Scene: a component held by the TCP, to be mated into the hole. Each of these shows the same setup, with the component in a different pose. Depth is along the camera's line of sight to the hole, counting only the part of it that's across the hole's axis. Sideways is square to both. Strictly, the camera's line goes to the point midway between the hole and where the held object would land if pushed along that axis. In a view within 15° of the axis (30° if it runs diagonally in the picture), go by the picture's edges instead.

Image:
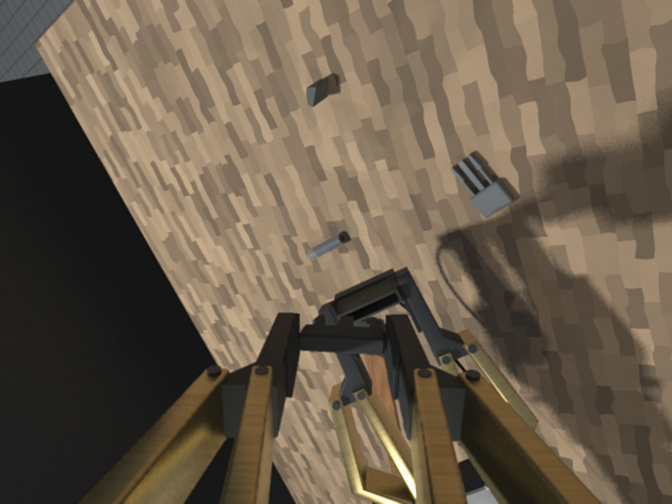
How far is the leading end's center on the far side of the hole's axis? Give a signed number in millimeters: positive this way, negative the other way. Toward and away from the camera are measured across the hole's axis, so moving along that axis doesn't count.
-1.7

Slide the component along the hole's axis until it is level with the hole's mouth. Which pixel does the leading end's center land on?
(347, 307)

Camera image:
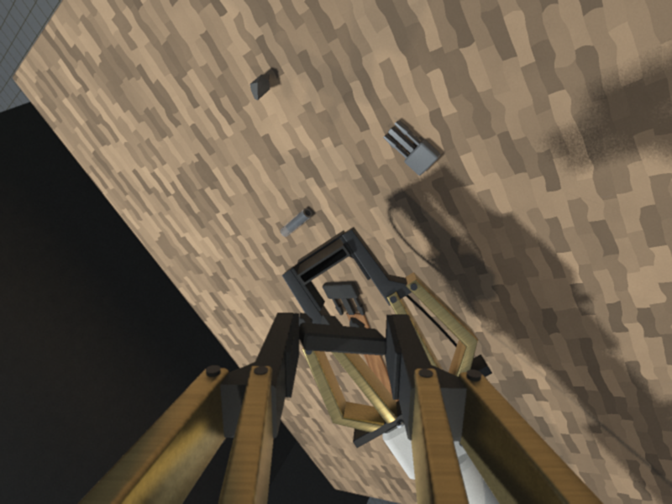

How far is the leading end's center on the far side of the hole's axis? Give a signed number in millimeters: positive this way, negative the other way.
6.6

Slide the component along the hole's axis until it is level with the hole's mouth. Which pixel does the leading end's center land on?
(330, 276)

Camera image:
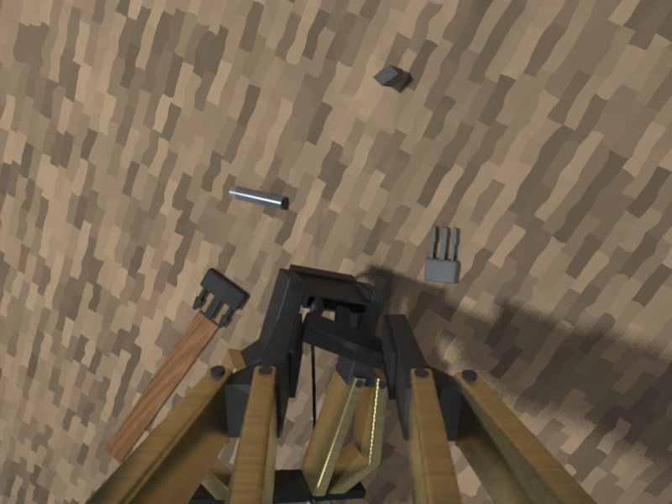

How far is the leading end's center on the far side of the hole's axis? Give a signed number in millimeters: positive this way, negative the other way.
-0.1

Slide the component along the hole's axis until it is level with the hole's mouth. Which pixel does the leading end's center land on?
(338, 304)

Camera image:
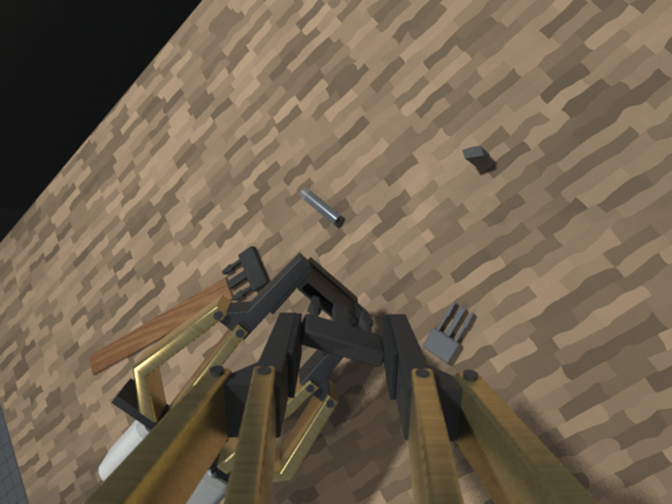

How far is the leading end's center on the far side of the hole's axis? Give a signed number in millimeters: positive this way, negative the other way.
-6.6

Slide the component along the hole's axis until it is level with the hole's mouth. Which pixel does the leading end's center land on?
(339, 293)

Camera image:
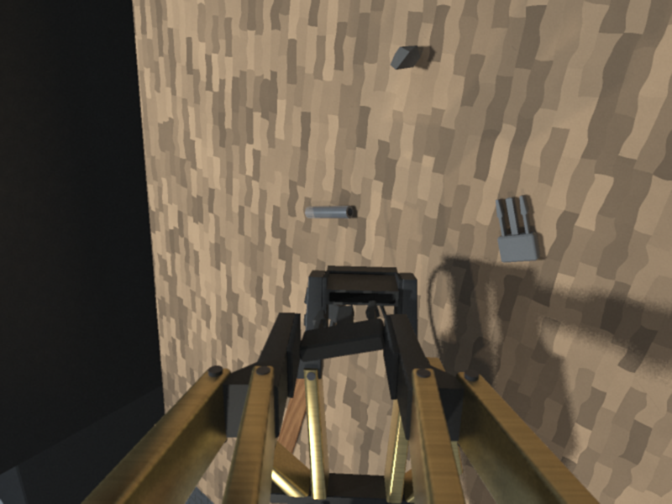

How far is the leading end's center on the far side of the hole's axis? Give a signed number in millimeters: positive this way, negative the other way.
5.2

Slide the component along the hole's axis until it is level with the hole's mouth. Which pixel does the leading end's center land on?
(347, 307)

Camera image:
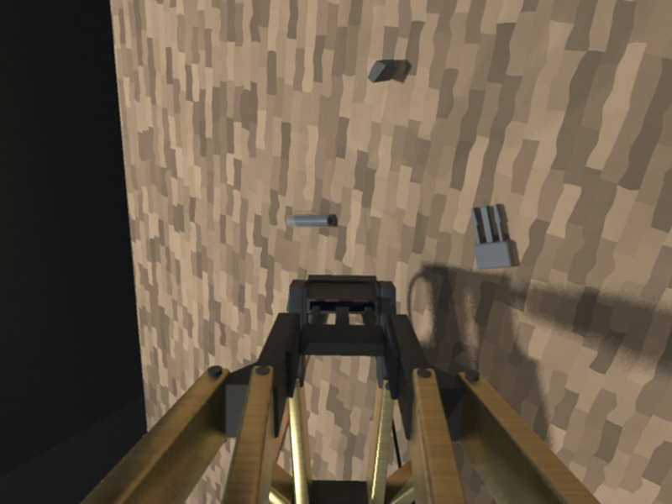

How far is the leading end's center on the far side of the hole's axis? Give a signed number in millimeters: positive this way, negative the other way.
0.0

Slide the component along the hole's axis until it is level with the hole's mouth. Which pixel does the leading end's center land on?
(342, 306)

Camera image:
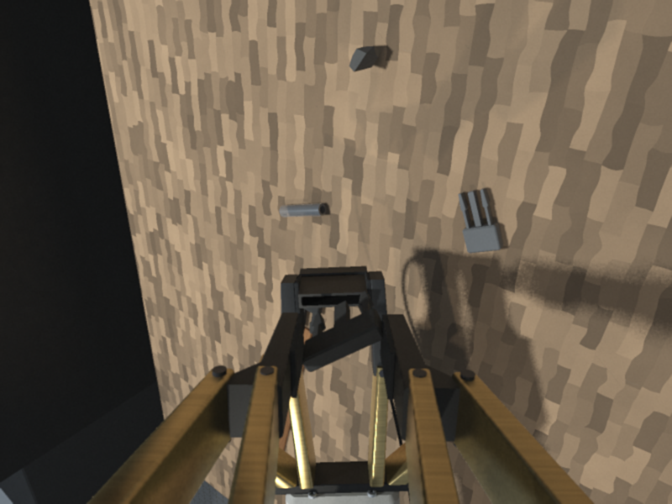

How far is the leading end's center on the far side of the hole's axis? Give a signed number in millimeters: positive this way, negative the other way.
-2.1

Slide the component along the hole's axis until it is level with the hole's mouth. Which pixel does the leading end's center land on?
(342, 296)

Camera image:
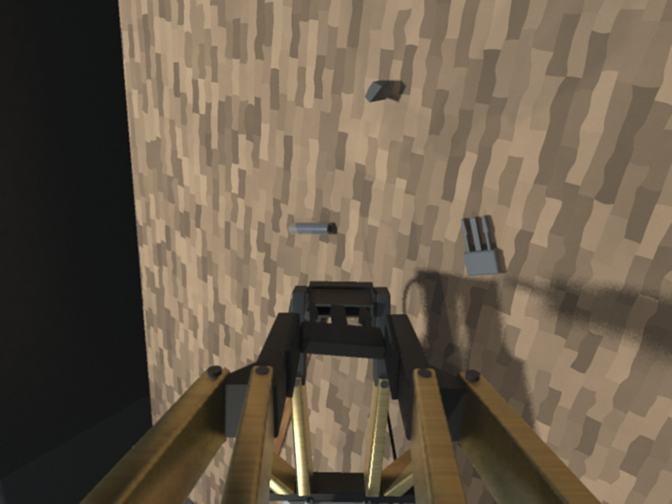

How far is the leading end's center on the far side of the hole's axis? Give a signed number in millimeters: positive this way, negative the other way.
-11.3

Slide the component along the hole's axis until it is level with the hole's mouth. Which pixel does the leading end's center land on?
(337, 291)
